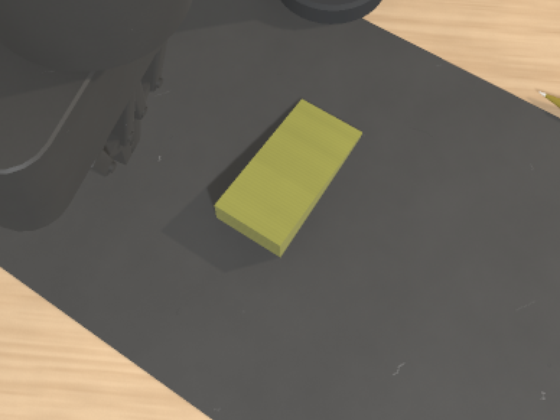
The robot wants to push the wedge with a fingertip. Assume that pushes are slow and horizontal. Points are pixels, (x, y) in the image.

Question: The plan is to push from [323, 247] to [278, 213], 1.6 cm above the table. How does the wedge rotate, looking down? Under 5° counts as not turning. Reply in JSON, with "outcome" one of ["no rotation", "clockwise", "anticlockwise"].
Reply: {"outcome": "clockwise"}
